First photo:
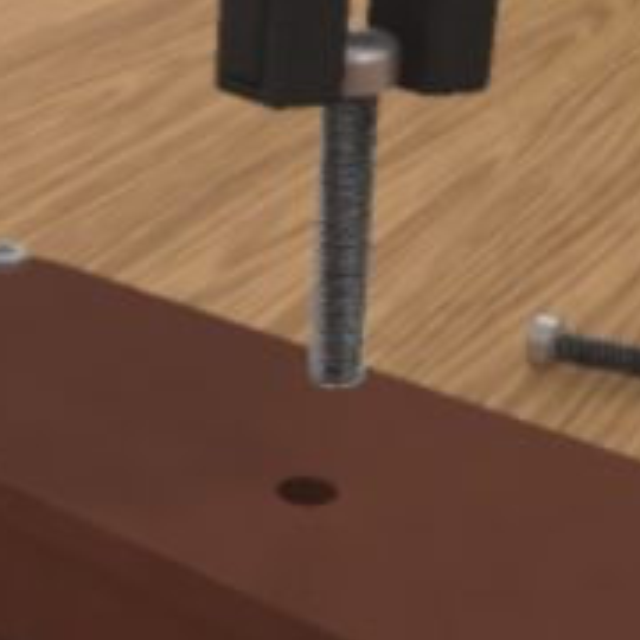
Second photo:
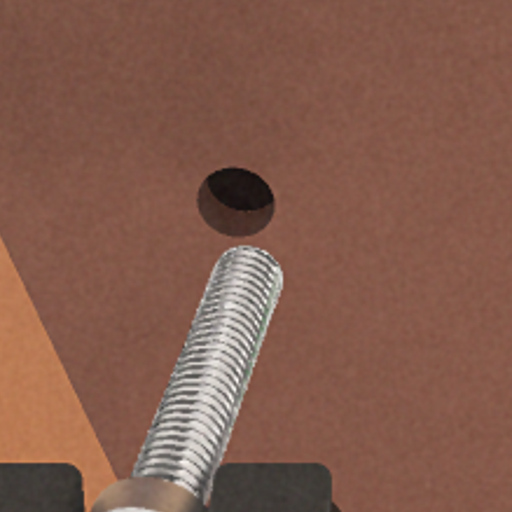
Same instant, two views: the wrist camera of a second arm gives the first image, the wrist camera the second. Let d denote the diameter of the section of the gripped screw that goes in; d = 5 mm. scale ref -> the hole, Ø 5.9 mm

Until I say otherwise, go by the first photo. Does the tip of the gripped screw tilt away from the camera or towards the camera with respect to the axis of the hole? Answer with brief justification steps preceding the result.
Tip at (336, 377)
30 mm back along its center line: (351, 57)
If it were straight, that would be at (359, 48)
The difference has a component of 8.1 px towards the camera
At about 3.09 px/mm, that's 8.1 / 3.09 = 2.6 mm
Its back end leans asin(2.6 / 30) = 5° that way, so its tip points away from the camera
Answer: Away
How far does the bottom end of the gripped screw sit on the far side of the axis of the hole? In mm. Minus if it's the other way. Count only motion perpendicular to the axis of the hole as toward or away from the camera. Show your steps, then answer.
The first photo: tip at (336, 377), hole at (306, 491)
The second photo: tip at (249, 273), hole at (235, 202)
Let g be the gap along the axis, d the offset away from the first photo's camera, and s the offset to the right in the first photo
s ≈ 2.0 mm
In the first photo it looks 10.5 mm out along the axis: 0.89 g + 0.46 d = 10.5
In the second photo it looks 4.4 mm out along the axis: 0.48 g - 0.84 d + 0.26 s = 4.4
Solving: g = 11.0 mm, d = 1.6 mm
Answer: 1.6
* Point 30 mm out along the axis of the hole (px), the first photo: (326, 180)
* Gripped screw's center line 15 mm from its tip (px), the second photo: (202, 398)
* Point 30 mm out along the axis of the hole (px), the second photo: (166, 423)
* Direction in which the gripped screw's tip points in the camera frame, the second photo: [0.13, -0.51, 0.85]
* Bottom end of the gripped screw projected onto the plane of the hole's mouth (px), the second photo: (270, 201)
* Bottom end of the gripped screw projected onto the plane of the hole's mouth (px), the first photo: (328, 484)
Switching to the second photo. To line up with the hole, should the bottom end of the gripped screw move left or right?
Left
